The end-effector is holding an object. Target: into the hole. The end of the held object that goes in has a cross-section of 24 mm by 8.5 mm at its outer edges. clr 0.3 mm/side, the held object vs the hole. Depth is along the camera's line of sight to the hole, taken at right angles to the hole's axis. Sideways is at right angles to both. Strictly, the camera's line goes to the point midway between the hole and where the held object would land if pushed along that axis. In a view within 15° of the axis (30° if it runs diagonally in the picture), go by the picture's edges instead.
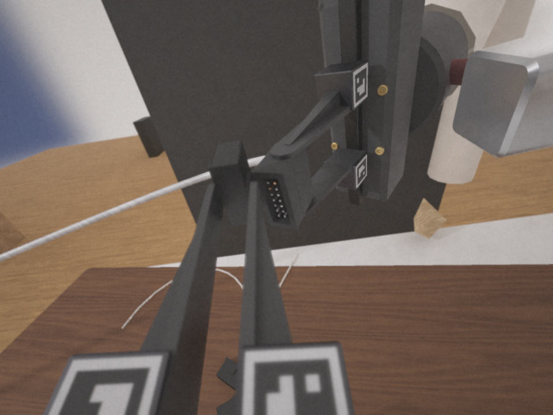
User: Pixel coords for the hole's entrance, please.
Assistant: (275, 202)
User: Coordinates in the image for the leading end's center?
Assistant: (239, 170)
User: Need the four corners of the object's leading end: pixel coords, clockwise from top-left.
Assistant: (218, 143), (242, 139), (256, 192), (236, 195)
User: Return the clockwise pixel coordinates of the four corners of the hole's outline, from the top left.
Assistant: (257, 177), (278, 178), (291, 225), (273, 222)
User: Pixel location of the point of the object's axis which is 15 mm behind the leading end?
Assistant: (235, 196)
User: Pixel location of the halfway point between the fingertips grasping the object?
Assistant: (236, 188)
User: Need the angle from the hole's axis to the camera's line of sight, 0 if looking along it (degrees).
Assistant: 50°
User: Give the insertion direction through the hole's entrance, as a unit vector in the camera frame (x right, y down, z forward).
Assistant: [0.41, -0.66, 0.63]
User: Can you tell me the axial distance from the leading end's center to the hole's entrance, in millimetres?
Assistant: 2.5 mm
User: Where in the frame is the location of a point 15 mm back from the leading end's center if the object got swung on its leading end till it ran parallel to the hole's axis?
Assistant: (216, 195)
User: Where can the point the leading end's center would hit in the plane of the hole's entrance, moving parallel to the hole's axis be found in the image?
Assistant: (242, 166)
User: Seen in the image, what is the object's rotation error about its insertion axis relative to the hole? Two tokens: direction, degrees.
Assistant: clockwise 6
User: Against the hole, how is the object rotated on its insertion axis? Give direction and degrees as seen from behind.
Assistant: Clockwise 6°
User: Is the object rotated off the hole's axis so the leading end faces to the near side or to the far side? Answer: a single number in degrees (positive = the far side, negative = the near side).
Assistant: 16
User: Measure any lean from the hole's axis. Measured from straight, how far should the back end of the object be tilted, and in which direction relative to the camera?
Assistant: 16°, away from the camera
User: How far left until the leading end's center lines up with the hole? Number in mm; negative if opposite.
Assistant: -19.1
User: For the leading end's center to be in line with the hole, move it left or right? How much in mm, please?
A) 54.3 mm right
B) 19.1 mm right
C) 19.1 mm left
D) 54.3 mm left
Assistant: B
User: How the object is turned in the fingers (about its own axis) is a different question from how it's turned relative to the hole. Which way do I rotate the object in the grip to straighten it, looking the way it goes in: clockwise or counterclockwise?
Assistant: clockwise
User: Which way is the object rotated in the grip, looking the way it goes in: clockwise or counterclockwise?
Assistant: counterclockwise
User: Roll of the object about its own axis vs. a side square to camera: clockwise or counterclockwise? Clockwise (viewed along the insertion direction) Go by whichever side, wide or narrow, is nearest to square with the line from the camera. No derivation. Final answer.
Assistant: Counterclockwise
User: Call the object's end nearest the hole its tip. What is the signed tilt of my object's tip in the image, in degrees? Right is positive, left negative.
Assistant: -21°
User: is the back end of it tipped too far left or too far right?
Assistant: right
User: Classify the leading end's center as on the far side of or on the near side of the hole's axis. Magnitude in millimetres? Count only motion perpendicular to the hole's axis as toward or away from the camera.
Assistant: Near side, 5.3 mm
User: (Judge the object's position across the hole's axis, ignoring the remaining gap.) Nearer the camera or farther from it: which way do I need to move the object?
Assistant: Farther from it.
